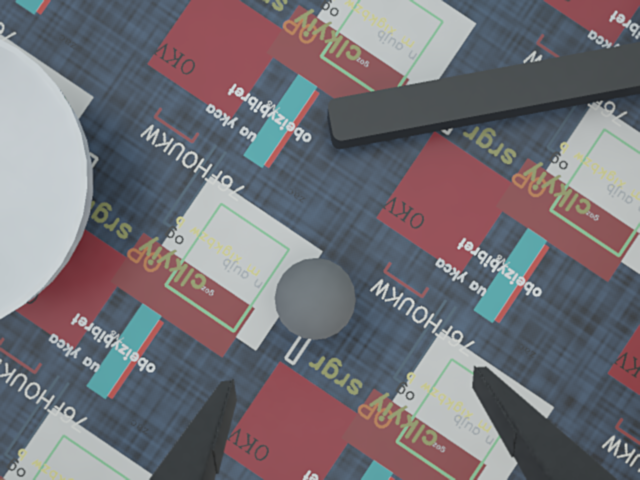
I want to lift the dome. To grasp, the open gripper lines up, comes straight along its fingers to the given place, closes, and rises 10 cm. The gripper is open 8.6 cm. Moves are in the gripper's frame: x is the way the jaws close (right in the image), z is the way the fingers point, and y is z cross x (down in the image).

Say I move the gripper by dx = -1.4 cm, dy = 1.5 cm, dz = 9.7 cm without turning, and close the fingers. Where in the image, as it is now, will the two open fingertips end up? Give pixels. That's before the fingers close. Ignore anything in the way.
[243, 302] and [385, 294]

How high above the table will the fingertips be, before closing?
0.7 cm

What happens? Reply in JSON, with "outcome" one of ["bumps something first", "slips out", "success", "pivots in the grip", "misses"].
{"outcome": "success"}

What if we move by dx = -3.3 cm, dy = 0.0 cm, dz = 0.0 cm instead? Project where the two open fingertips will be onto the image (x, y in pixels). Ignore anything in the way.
[144, 395] and [382, 382]

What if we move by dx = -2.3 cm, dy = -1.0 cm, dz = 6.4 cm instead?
[211, 289] and [380, 280]

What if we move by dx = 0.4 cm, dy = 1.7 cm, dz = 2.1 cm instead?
[258, 389] and [459, 377]

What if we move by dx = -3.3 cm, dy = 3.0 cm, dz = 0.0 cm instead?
[159, 458] and [381, 445]

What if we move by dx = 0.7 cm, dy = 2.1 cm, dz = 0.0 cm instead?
[261, 433] and [487, 420]

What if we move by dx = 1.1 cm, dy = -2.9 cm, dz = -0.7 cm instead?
[255, 327] and [522, 312]
